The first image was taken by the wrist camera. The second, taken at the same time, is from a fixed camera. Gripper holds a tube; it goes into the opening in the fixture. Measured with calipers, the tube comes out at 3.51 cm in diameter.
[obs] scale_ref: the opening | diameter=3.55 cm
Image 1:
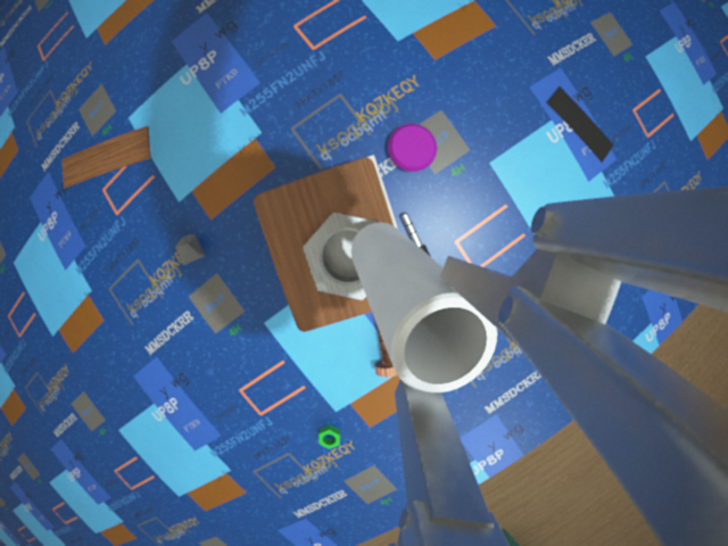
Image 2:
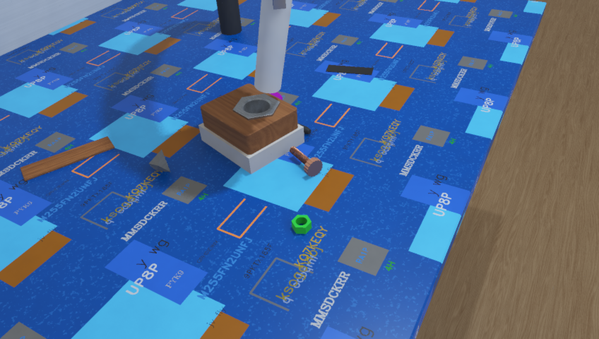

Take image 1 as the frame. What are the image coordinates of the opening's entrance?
(348, 256)

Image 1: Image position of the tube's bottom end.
(379, 250)

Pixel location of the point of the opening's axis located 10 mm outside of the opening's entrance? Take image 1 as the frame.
(347, 258)

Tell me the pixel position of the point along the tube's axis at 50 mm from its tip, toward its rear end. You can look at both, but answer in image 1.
(396, 274)

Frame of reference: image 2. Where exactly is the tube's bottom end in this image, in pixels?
(267, 85)

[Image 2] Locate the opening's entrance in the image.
(256, 105)

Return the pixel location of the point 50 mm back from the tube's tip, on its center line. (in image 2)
(271, 51)

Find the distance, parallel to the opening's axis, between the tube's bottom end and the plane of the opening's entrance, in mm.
20 mm

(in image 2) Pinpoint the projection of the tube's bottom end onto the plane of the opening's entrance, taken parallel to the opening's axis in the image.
(268, 99)

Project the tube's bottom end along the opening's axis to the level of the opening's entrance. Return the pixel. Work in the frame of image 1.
(378, 247)

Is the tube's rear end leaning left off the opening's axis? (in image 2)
no

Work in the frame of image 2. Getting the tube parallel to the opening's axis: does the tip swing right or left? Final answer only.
right

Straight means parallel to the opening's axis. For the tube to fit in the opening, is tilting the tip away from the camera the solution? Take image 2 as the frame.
No

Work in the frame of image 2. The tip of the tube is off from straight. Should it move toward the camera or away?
toward

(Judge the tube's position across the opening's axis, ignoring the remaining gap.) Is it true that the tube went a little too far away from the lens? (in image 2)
Yes

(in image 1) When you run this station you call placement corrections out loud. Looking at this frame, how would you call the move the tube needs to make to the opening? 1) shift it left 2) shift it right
1

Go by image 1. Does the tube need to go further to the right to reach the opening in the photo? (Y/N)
N

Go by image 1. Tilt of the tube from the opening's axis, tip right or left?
left

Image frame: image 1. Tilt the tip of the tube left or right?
Right
